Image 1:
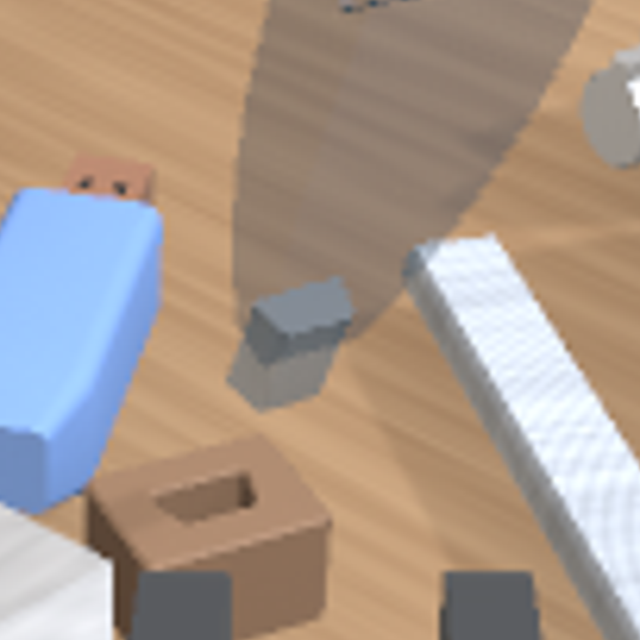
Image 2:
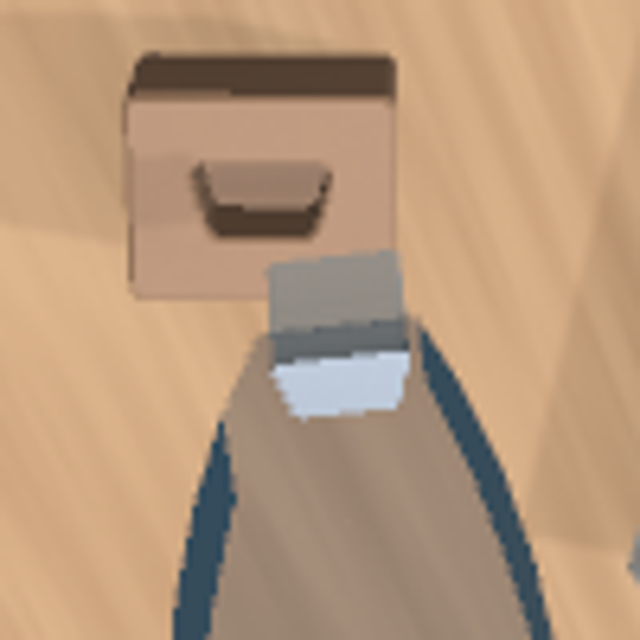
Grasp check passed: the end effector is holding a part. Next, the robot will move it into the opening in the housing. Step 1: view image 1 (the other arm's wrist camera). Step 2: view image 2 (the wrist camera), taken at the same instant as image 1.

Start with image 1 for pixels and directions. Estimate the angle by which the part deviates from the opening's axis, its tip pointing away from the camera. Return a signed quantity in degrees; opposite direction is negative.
15

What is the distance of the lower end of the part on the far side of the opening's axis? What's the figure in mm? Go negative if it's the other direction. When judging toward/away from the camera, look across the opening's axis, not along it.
0.8

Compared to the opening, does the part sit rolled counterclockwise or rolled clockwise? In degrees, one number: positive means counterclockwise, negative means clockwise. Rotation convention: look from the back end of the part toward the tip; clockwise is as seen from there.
6

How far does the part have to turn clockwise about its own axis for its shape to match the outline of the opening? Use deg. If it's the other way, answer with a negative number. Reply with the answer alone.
6

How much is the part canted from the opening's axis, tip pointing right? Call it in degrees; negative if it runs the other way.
-12

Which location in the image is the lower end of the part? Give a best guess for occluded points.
(277, 386)

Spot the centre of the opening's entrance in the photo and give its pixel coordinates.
(208, 496)

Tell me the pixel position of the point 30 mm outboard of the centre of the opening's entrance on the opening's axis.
(220, 182)

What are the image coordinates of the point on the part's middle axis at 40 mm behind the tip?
(423, 23)

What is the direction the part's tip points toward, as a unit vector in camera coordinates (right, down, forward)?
[-0.27, 0.57, 0.77]

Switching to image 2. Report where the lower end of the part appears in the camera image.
(335, 282)

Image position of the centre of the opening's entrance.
(260, 201)

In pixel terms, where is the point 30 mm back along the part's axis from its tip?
(361, 618)

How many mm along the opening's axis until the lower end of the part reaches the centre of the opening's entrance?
10.9 mm

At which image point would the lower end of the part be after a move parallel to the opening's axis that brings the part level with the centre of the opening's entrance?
(339, 229)

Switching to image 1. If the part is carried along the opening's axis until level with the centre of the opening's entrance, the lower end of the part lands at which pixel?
(271, 493)

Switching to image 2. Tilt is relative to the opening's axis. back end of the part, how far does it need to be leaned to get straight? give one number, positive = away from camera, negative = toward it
-18°
